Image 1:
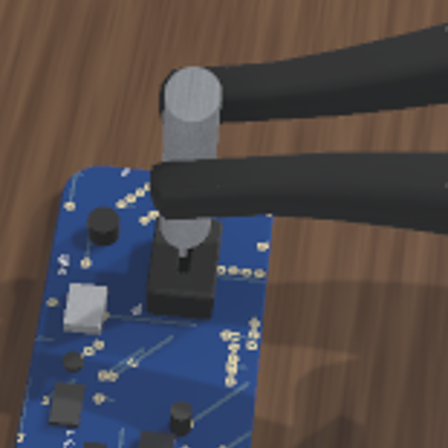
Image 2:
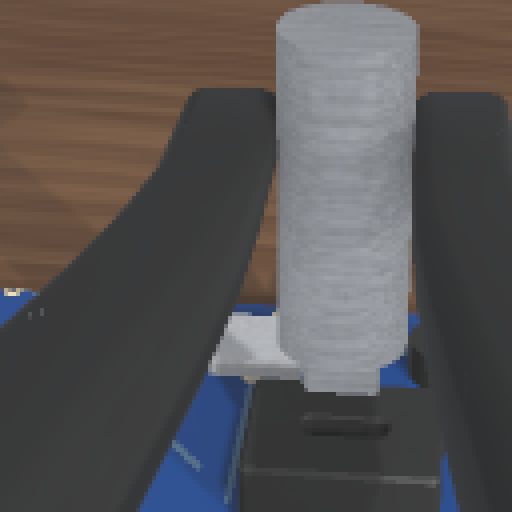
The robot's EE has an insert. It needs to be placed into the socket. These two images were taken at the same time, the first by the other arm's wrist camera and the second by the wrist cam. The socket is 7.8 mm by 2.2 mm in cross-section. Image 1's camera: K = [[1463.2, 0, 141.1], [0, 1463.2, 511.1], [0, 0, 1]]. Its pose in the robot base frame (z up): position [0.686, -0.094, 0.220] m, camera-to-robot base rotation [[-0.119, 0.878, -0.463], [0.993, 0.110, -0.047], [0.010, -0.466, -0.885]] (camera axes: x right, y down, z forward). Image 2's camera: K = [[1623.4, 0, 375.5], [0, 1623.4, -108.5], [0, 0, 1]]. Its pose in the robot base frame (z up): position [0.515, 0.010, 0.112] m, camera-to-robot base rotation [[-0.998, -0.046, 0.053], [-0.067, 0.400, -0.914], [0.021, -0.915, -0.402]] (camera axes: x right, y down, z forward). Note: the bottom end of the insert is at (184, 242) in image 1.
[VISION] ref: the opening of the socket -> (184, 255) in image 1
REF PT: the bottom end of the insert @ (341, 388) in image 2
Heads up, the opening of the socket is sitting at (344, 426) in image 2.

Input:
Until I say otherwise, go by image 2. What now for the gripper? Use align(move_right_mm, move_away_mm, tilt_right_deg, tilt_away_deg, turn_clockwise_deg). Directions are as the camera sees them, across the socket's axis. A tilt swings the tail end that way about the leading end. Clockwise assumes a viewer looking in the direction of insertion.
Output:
align(0.4, -0.2, 0, 0, 0)
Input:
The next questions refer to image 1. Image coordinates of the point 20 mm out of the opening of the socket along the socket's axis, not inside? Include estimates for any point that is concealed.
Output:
(189, 180)
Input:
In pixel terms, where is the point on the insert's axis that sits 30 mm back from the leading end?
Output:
(191, 122)
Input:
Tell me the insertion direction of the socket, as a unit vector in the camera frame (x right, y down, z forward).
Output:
[-0.01, 0.47, 0.88]
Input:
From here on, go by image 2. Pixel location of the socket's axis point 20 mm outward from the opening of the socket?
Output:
(347, 240)
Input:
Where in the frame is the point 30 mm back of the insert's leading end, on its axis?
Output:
(346, 95)
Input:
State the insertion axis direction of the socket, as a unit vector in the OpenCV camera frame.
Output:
[-0.02, 0.92, 0.40]
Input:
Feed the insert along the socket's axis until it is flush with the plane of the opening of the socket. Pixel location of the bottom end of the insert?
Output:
(340, 424)
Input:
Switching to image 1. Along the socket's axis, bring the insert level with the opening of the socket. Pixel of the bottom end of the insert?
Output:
(183, 256)
